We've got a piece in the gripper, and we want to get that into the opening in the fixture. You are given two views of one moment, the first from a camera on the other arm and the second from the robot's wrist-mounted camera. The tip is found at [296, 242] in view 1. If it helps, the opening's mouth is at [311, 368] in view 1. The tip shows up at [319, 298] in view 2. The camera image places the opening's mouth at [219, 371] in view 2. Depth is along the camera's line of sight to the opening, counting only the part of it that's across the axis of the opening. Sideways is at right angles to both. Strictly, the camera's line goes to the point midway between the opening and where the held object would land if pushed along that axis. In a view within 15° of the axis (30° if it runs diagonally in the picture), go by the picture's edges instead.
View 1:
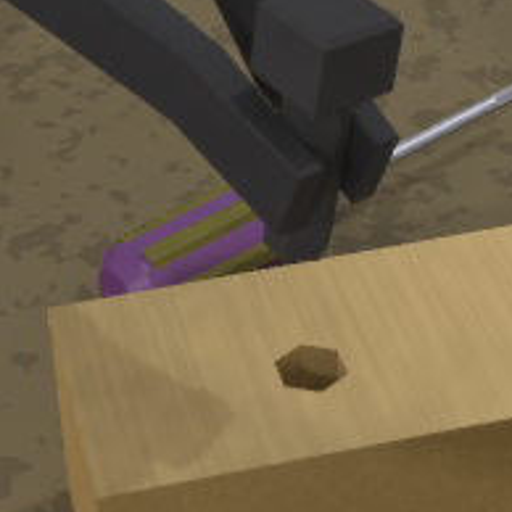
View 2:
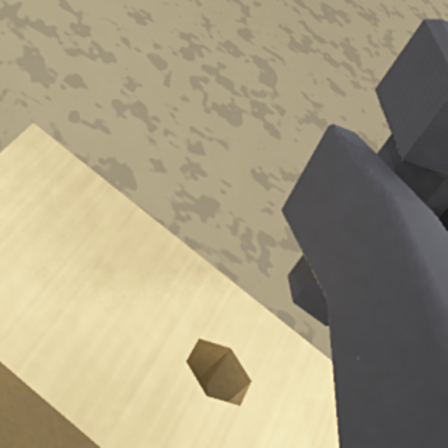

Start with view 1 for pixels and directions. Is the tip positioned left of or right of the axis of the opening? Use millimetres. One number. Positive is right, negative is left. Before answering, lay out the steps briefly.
Tip at [296, 242], opening at [311, 368]
Gap along the axis ≈ 22.1 mm
Pushed straight in, it lands at [299, 364]
Its miss has a component of 11.2 px left
Scale that way ≈ 6.93 px/mm
Offset = 11.2 / 6.93 = 1.6 mm
=> -1.6
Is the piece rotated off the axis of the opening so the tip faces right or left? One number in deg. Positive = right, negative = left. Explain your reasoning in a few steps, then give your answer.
Tip at [296, 242]
30 mm back along its center line: [323, 60]
If it were straight, that would be at [291, 57]
The difference has a component of 32.5 px right
At about 7.73 px/mm, that's 32.5 / 7.73 = 4.2 mm
Its rear end leans asin(4.2 / 30) = 8° that way, so its tip points left
=> -8
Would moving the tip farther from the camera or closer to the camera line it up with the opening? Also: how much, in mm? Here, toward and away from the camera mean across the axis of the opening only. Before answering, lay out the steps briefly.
View 1: tip at [296, 242], opening at [311, 368]
View 2: tip at [319, 298], opening at [219, 371]
Let g be the gap along the axis, d the offset away from view 1's camera, and s the offset to the right in view 1
s ≈ -1.6 mm
In view 1 it looks 17.3 mm out along the axis: 0.76 g + 0.65 d = 17.3
In view 2 it looks 15.7 mm out along the axis: 0.74 g - 0.68 d + 0.01 s = 15.7
Solving: g = 22.0 mm, d = 0.9 mm
=> 0.9 mm closer
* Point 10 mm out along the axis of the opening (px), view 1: [309, 314]
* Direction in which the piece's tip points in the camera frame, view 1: [-0.09, 0.81, 0.58]
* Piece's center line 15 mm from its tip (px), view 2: [383, 216]
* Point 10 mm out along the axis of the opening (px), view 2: [259, 335]
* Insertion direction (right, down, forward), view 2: [-0.40, 0.67, 0.63]
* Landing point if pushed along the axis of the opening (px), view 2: [224, 383]
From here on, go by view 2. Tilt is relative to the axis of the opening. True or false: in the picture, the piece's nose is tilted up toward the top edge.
False
